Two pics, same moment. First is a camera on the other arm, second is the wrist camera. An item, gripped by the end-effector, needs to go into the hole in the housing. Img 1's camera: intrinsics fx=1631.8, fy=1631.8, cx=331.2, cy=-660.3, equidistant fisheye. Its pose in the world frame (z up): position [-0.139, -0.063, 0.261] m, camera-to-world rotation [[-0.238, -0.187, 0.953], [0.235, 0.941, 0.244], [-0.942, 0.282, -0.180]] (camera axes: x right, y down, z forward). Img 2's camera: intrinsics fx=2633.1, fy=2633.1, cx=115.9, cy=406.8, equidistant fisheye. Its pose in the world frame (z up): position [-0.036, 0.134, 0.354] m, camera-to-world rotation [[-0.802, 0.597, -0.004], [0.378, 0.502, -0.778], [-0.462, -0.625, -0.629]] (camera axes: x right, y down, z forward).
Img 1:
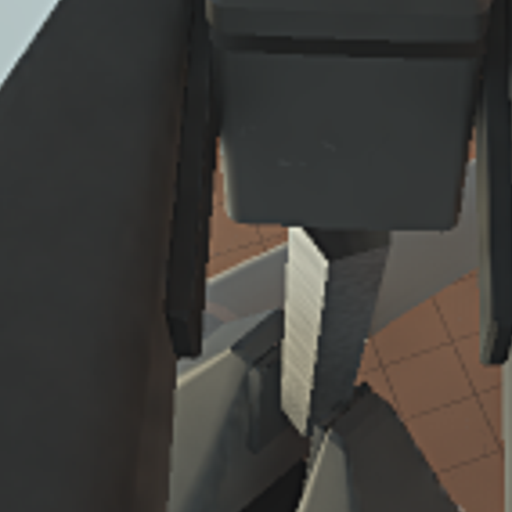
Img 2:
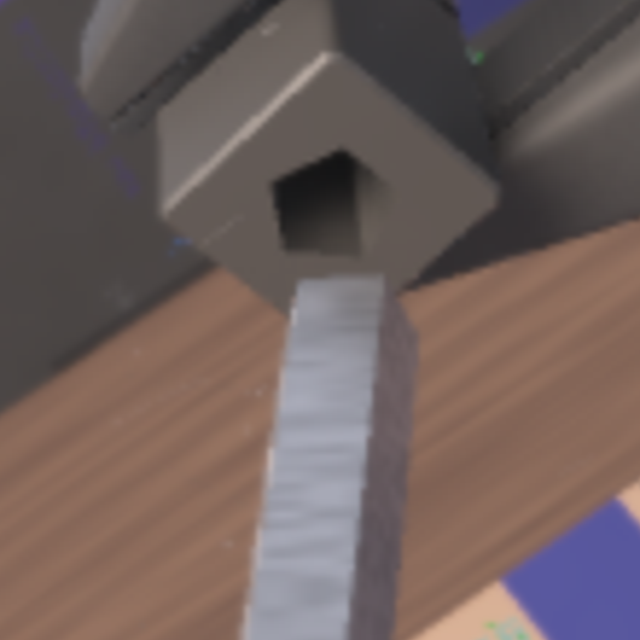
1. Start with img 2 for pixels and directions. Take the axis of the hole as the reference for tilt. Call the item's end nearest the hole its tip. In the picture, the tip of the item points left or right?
right
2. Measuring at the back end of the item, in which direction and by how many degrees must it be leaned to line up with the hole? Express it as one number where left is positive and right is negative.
-9°
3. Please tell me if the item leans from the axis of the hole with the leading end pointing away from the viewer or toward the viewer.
toward
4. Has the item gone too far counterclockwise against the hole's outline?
No
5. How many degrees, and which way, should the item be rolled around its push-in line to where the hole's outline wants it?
20° counterclockwise.
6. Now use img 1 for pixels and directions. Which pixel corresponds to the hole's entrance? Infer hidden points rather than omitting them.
(346, 132)
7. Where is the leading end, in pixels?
(345, 214)
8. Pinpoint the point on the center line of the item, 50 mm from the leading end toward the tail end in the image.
(324, 354)
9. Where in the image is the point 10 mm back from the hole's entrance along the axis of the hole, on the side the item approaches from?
(344, 199)
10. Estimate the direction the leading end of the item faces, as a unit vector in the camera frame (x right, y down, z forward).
[0.04, -0.74, -0.67]
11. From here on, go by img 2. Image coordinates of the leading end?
(349, 323)
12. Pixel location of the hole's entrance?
(332, 207)
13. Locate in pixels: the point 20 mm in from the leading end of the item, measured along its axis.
(319, 576)
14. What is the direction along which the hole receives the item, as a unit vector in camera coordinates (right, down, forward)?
[0.00, -0.58, 0.81]
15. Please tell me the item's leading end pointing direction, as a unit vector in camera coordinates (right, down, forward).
[0.14, -0.66, 0.74]
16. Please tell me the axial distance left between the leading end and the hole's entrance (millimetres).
12 mm
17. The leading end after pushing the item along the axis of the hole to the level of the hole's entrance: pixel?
(334, 208)
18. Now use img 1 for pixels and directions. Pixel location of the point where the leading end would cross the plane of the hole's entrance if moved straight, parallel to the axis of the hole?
(348, 132)
